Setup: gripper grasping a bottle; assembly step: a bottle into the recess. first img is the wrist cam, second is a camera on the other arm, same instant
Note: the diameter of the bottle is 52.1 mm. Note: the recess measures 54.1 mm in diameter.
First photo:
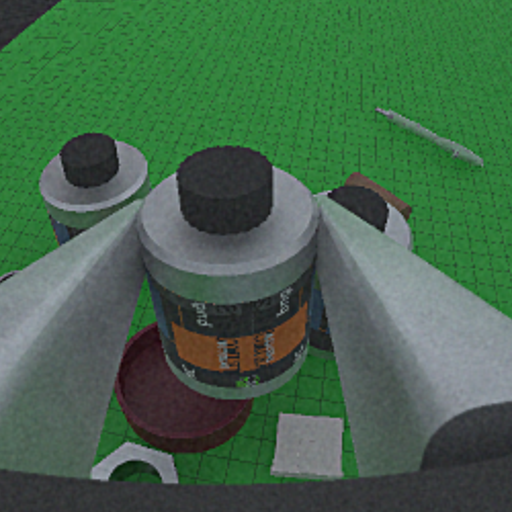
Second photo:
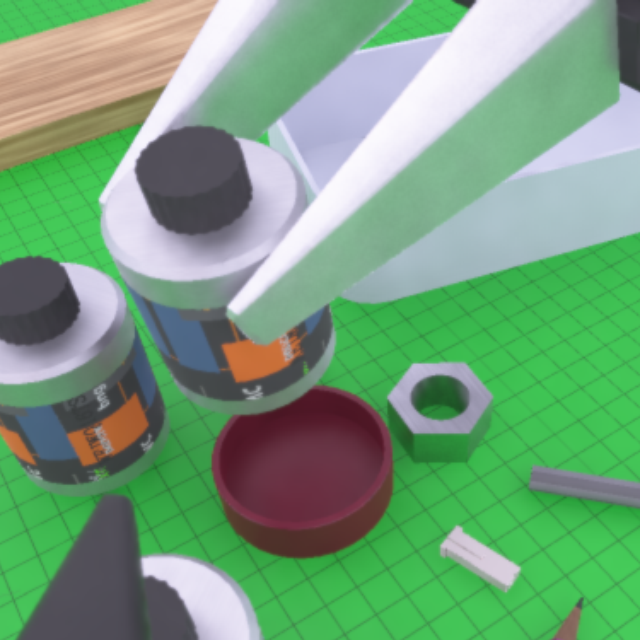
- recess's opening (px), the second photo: (302, 451)
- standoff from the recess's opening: 29.8 mm
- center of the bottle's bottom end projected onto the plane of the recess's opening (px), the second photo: (267, 409)
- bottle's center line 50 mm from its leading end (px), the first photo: (228, 236)

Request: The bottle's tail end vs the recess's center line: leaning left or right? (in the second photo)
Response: left

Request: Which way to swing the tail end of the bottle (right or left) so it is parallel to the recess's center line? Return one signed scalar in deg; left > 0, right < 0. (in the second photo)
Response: -4
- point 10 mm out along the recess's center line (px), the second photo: (298, 432)
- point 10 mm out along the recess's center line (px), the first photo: (180, 360)

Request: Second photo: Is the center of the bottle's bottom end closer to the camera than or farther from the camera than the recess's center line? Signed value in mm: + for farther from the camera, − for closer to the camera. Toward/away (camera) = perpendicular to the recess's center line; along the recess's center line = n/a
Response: 20.6

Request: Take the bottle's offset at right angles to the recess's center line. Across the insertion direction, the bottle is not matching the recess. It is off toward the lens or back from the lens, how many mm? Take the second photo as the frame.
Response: Back from the lens, 20.6 mm.
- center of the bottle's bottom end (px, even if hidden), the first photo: (236, 341)
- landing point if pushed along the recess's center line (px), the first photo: (236, 379)

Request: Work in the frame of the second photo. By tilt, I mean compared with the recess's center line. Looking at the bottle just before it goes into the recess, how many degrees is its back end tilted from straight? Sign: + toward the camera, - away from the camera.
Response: +5°

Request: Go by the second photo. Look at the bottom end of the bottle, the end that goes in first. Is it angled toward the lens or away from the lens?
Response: away
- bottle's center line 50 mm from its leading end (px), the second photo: (213, 232)
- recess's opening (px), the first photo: (183, 372)
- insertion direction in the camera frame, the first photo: [0.00, 0.74, 0.67]
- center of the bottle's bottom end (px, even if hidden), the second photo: (253, 349)
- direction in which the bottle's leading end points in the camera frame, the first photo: [0.04, 0.80, 0.60]

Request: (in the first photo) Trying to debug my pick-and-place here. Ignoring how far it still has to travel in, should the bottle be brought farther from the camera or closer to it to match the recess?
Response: Farther

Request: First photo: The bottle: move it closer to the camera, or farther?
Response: Farther
